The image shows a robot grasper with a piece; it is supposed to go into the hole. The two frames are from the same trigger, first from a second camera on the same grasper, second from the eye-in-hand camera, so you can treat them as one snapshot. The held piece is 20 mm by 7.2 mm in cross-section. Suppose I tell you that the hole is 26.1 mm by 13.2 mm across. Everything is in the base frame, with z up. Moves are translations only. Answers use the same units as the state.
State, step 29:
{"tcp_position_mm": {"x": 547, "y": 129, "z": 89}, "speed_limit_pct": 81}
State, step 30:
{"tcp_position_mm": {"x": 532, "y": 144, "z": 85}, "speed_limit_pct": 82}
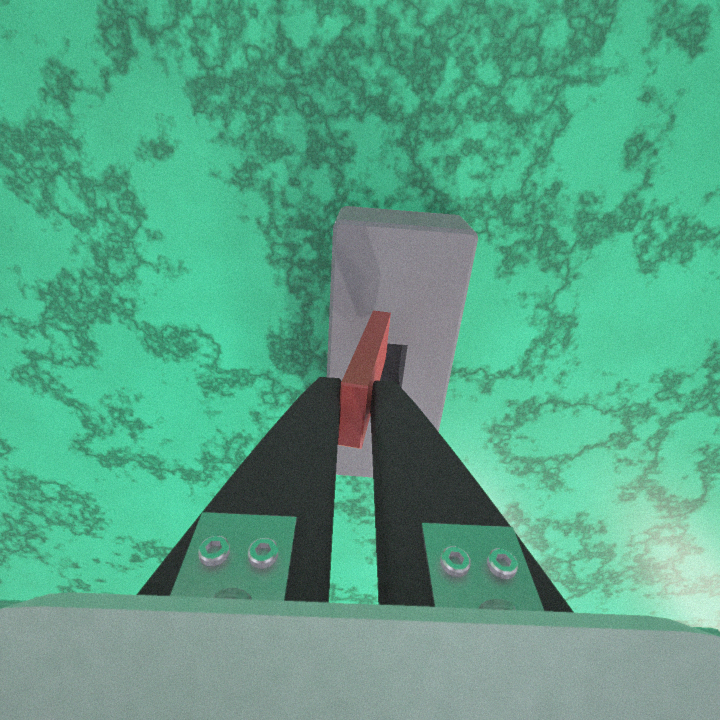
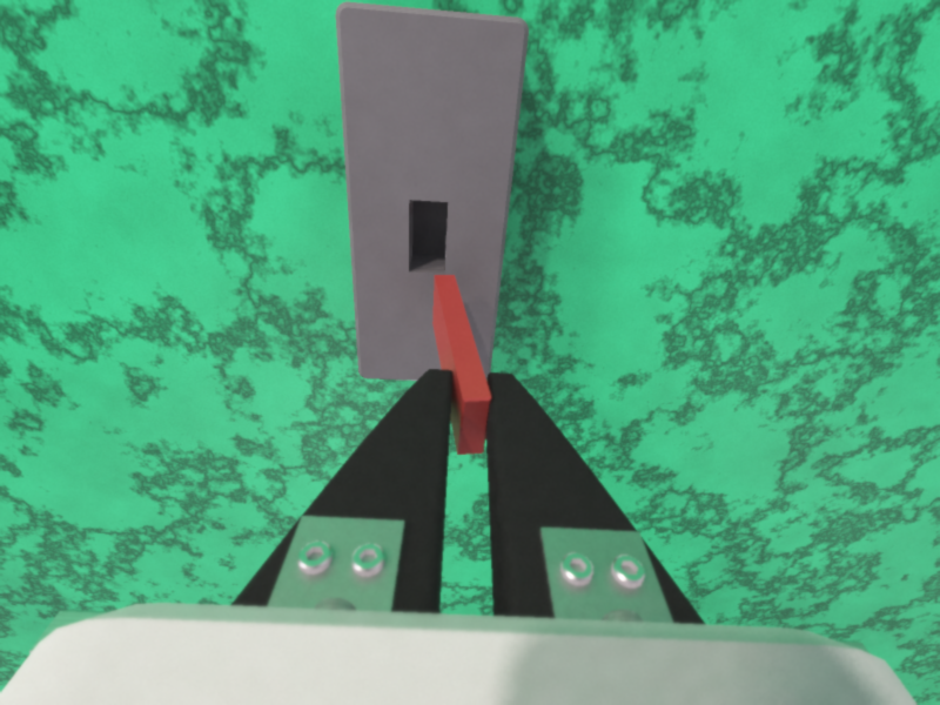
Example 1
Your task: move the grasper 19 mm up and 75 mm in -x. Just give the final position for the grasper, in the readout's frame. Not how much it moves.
{"x": 457, "y": 144, "z": 104}
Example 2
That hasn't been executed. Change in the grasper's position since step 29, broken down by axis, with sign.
{"x": -15, "y": 15, "z": -4}
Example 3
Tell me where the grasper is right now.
{"x": 532, "y": 144, "z": 85}
